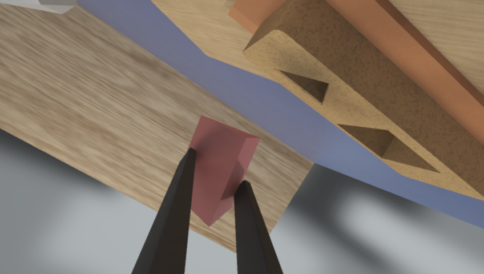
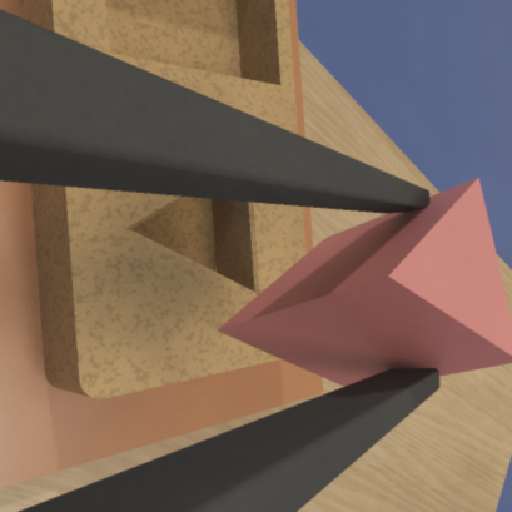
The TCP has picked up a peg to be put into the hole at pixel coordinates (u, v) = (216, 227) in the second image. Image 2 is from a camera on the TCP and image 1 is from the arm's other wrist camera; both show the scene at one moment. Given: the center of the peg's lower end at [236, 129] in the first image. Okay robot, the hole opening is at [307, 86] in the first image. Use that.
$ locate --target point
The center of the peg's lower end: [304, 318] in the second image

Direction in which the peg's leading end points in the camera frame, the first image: [0.38, -0.92, -0.09]
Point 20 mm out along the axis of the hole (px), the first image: [289, 114]
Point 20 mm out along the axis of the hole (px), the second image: [256, 222]
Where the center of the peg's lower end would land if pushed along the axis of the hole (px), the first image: [280, 60]
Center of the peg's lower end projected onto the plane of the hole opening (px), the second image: [202, 314]

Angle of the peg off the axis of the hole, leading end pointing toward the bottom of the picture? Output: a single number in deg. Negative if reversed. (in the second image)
12

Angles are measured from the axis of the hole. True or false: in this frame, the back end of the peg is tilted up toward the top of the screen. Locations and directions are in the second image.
True

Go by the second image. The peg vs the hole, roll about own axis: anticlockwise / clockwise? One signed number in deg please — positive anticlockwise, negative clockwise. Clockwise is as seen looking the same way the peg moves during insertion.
-1

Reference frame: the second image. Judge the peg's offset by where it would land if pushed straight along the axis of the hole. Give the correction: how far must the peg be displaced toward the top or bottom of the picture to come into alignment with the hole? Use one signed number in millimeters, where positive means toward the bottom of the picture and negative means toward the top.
-24.0 mm

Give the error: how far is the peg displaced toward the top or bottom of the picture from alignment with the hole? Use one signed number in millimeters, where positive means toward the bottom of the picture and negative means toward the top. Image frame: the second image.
+24.0 mm
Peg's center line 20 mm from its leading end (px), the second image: [366, 300]

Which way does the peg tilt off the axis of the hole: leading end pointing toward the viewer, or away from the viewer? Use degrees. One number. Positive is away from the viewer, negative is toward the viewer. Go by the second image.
-4

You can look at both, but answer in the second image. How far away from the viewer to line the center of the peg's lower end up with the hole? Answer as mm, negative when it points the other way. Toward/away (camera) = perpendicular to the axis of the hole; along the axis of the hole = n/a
5.1

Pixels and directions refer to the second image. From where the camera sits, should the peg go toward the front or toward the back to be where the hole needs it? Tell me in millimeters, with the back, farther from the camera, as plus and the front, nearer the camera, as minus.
+5.1 mm

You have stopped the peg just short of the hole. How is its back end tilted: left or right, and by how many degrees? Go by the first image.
Right, 10°
